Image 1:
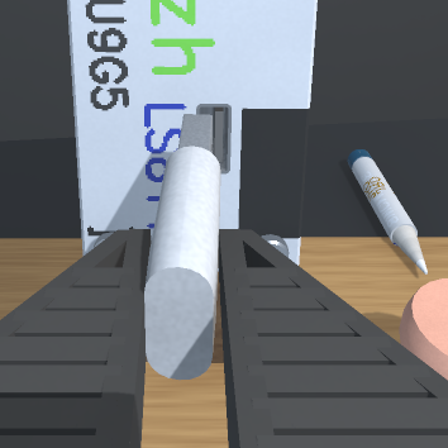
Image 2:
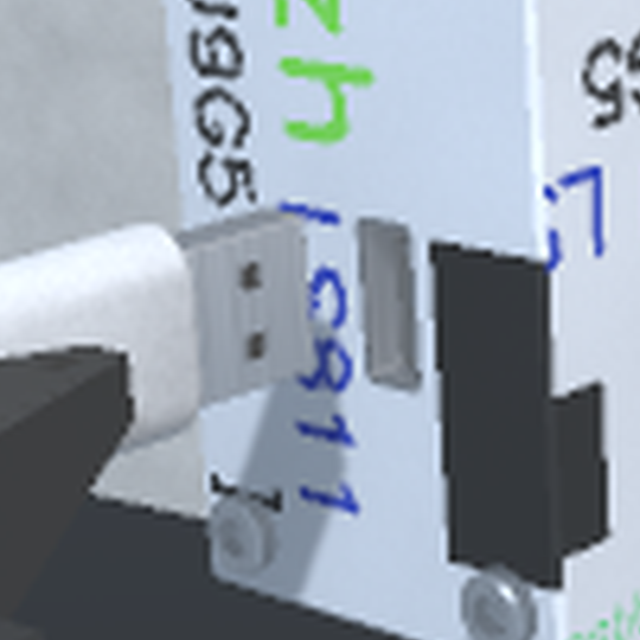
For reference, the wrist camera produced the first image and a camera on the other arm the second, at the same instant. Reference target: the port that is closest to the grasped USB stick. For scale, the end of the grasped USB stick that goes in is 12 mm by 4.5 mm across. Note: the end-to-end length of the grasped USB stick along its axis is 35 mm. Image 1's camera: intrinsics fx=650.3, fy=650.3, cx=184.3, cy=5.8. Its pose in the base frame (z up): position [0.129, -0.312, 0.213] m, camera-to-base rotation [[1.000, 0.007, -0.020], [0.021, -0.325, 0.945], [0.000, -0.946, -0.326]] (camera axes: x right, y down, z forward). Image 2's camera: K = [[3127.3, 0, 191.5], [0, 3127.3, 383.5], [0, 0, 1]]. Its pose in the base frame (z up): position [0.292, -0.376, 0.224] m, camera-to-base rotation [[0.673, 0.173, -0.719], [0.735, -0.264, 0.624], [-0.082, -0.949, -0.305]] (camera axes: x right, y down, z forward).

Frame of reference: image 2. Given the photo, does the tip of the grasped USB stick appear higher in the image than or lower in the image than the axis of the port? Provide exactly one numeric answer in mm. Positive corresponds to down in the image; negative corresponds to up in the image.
-3.6
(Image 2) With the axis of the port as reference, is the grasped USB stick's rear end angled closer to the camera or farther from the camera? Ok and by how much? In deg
Farther, 3°
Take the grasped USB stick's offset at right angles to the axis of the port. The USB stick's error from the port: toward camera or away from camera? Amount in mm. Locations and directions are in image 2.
Away from camera, 1.4 mm.
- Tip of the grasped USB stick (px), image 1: (197, 148)
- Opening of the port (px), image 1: (213, 139)
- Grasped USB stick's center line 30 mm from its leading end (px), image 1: (182, 290)
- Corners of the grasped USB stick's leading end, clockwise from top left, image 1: (183, 113), (212, 114), (211, 181), (183, 180)
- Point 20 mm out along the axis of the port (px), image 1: (216, 214)
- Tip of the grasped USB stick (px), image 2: (291, 288)
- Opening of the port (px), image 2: (388, 304)
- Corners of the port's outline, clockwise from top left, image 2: (361, 222), (406, 230), (416, 387), (371, 376)
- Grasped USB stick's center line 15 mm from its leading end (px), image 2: (133, 337)
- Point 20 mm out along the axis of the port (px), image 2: (194, 374)
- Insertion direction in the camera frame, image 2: [0.74, -0.26, 0.62]
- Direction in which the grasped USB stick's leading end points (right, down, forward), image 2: [0.77, -0.25, 0.58]
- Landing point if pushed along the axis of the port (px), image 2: (361, 264)
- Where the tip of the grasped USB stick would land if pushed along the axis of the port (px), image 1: (198, 124)
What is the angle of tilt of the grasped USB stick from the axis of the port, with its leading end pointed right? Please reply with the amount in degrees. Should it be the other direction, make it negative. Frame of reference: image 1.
3
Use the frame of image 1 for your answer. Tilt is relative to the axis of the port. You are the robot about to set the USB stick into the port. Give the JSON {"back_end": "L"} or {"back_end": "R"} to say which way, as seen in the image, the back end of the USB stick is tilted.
{"back_end": "L"}
